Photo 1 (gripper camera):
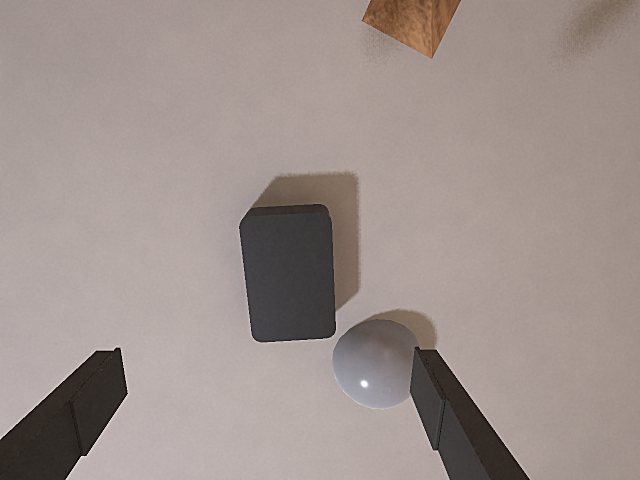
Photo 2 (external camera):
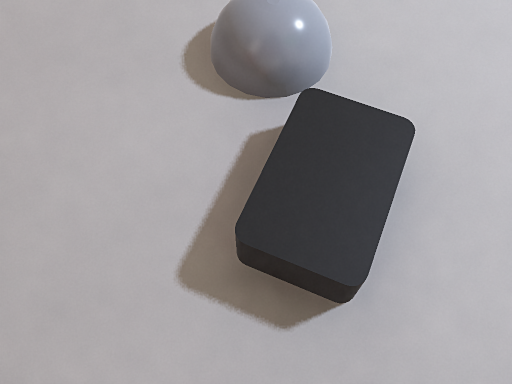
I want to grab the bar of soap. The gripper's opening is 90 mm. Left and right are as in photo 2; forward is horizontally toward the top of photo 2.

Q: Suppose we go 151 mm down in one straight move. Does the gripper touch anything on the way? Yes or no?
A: Yes
